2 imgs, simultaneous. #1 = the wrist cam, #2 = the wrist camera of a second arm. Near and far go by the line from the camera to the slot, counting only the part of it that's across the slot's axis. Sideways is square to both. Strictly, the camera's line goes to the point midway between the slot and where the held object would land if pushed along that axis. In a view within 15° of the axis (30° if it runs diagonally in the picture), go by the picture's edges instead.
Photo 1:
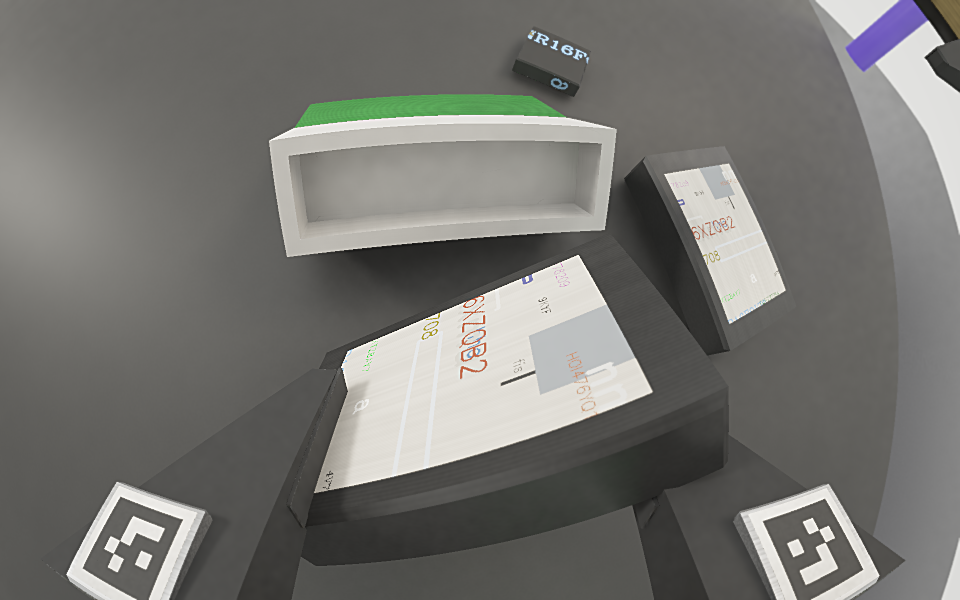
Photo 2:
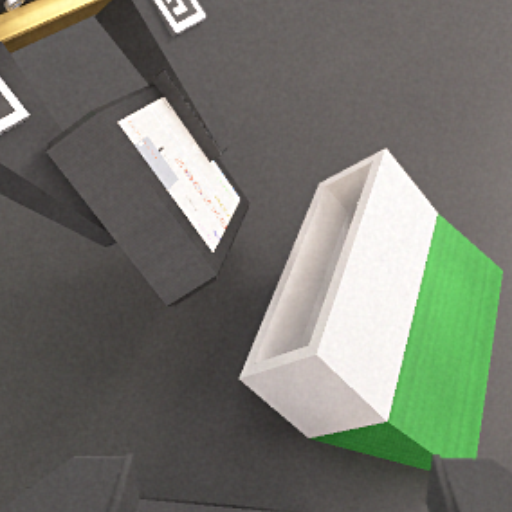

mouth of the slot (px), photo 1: (455, 183)
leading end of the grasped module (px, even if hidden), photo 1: (470, 323)
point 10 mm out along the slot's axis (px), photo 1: (464, 194)
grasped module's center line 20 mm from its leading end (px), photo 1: (470, 384)
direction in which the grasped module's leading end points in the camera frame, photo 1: [-0.01, -0.49, 0.87]
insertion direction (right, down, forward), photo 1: [-0.24, -0.49, 0.84]
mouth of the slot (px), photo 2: (318, 254)
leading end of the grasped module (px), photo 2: (216, 250)
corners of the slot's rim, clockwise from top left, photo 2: (325, 186), (372, 161), (308, 345), (254, 363)
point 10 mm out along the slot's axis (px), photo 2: (294, 230)
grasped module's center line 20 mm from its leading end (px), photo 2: (175, 193)
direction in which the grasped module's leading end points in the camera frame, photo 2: [0.55, 0.77, 0.32]
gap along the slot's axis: 15.2 mm
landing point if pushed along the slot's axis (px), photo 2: (251, 284)
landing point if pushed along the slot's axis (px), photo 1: (457, 290)
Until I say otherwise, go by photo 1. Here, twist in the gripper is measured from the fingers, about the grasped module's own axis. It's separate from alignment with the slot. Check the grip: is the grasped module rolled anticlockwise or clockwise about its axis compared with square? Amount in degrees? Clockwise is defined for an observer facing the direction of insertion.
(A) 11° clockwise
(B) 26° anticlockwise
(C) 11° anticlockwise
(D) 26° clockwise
B
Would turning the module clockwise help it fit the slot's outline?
Yes.
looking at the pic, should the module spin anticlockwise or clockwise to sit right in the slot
clockwise
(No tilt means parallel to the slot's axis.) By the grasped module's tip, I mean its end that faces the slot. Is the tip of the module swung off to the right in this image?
Yes.
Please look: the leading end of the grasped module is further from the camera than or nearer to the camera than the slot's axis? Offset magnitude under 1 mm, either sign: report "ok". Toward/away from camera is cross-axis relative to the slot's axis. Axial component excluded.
further
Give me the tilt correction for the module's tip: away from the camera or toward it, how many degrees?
Toward the camera, 6°
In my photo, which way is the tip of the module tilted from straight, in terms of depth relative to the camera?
Away from the camera
